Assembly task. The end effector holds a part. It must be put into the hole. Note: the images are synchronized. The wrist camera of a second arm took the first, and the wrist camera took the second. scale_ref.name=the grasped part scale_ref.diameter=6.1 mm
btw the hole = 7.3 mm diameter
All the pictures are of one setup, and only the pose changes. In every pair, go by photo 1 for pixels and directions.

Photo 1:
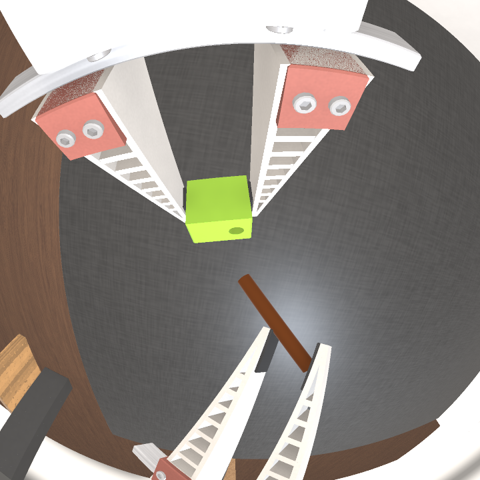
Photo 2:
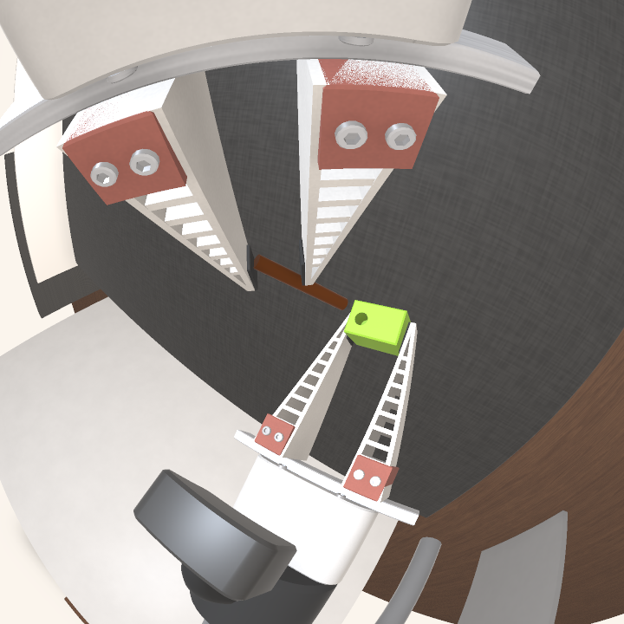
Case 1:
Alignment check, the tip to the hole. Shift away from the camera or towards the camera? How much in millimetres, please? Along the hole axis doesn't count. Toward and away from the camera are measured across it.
away, 2.1 mm
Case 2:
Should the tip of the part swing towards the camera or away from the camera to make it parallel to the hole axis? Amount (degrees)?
towards, 5 deg
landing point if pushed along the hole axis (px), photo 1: [238, 228]
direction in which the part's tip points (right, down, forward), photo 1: [-0.54, -0.71, 0.44]

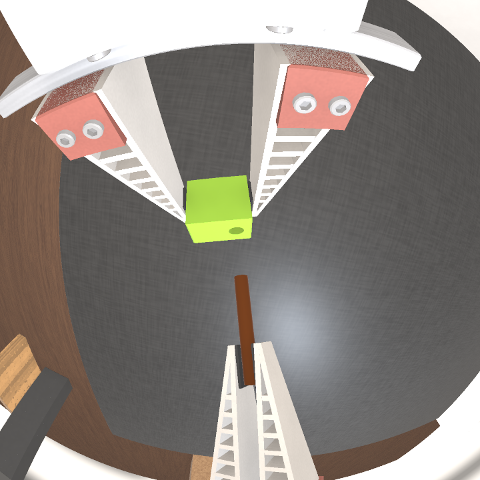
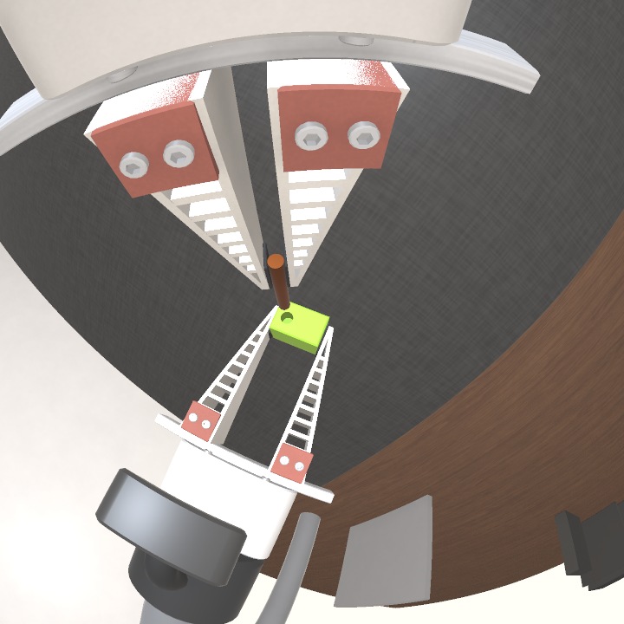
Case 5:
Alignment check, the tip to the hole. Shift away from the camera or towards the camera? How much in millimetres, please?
0.0 mm
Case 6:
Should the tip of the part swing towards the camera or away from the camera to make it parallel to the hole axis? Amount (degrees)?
0 deg
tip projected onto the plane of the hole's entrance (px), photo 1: [236, 230]
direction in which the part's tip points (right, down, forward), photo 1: [-0.09, -0.90, 0.43]

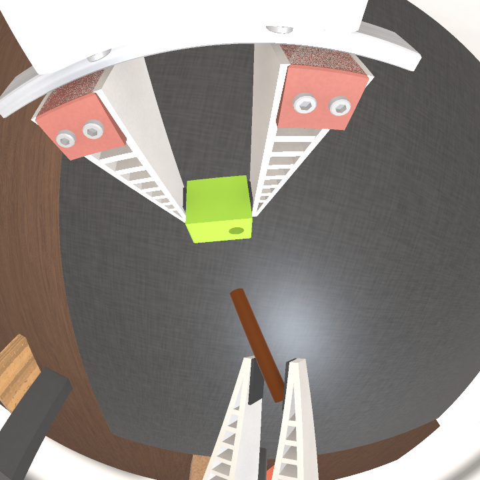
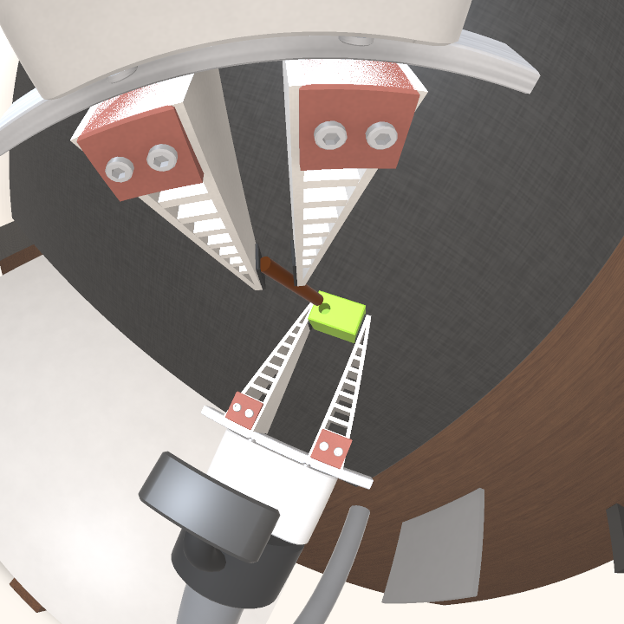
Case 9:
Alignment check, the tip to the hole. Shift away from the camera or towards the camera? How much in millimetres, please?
away, 5.0 mm
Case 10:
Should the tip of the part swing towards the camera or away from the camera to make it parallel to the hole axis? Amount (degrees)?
towards, 8 deg
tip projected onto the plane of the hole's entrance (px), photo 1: [230, 226]
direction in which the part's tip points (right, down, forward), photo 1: [-0.36, -0.78, 0.52]

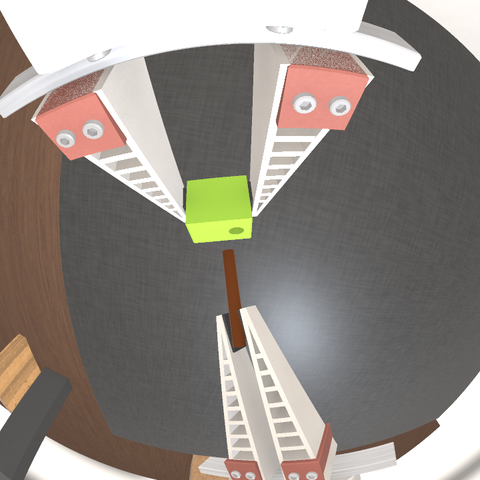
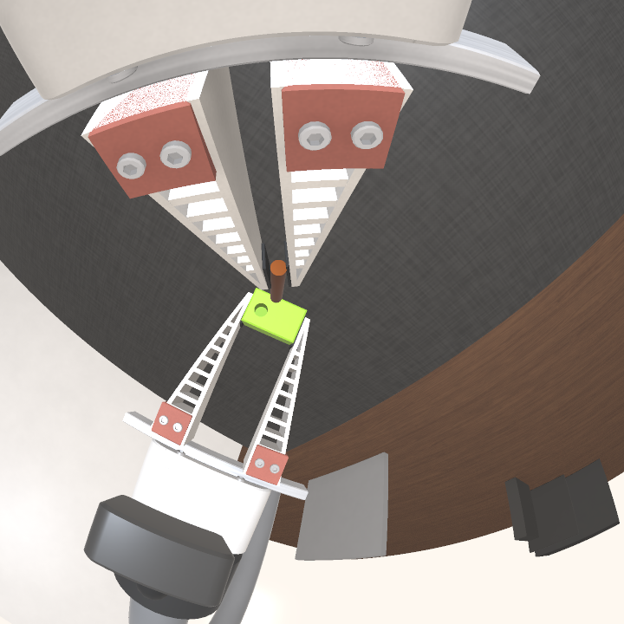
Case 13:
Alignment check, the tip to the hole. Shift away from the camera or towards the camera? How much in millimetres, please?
towards, 8.3 mm
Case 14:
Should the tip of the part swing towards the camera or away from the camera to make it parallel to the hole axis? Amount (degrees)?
away, 1 deg
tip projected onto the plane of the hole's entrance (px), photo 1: [227, 239]
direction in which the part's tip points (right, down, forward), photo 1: [-0.12, -0.90, 0.41]

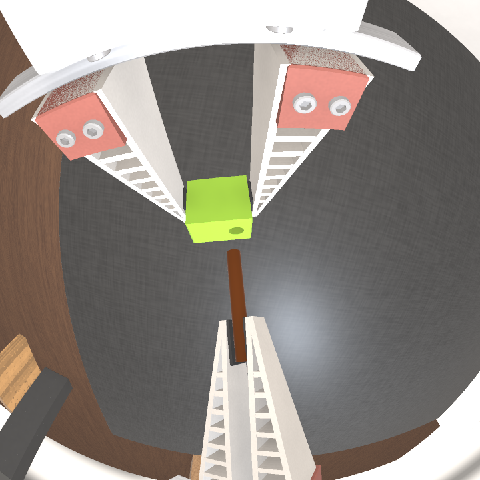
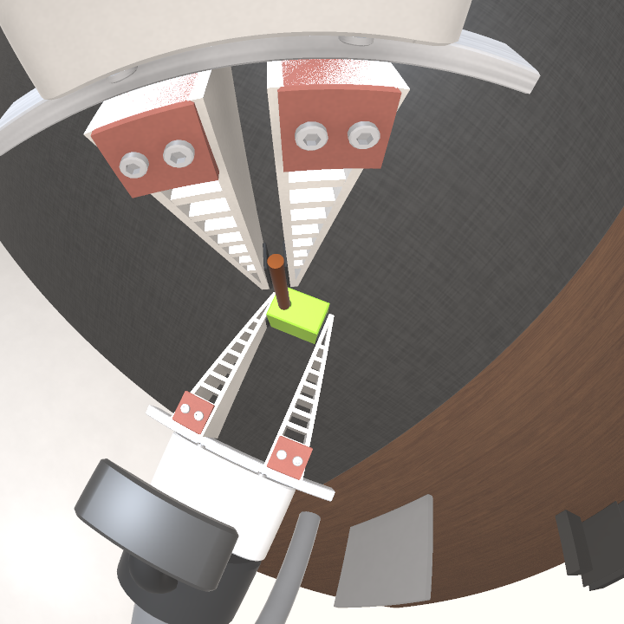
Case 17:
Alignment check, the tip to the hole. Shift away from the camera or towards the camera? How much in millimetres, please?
away, 4.1 mm
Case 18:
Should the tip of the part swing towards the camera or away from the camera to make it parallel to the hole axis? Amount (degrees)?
0 deg
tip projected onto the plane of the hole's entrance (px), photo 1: [231, 227]
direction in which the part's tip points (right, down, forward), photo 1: [-0.09, -0.90, 0.43]

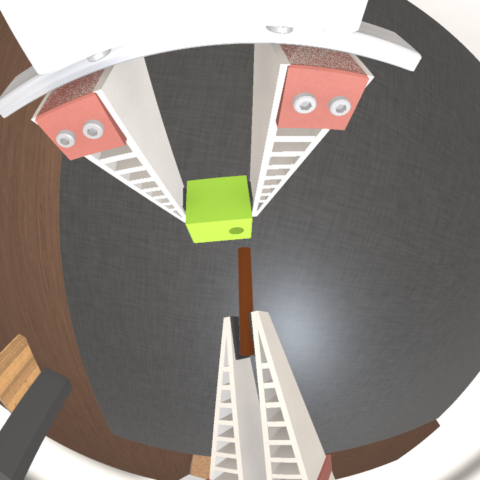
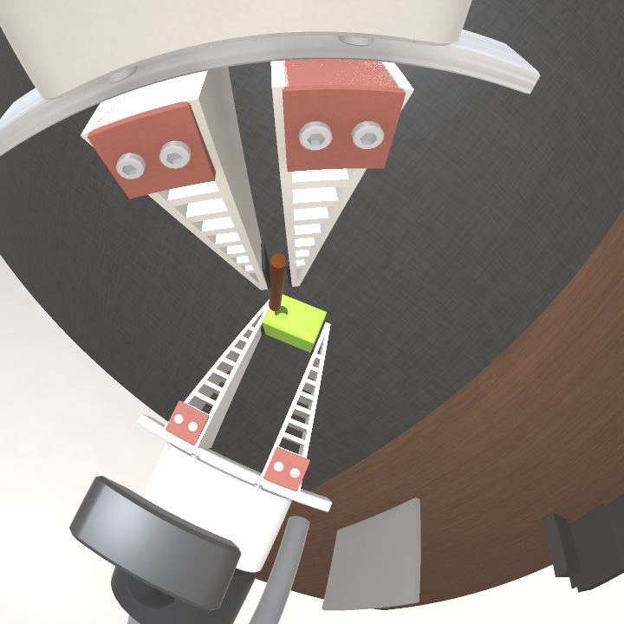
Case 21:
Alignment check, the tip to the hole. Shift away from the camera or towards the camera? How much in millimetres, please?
away, 1.0 mm
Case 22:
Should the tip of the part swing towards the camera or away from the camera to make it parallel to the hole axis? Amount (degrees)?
away, 2 deg
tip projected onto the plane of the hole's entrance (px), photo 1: [242, 229]
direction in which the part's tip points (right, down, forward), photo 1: [-0.02, -0.92, 0.39]
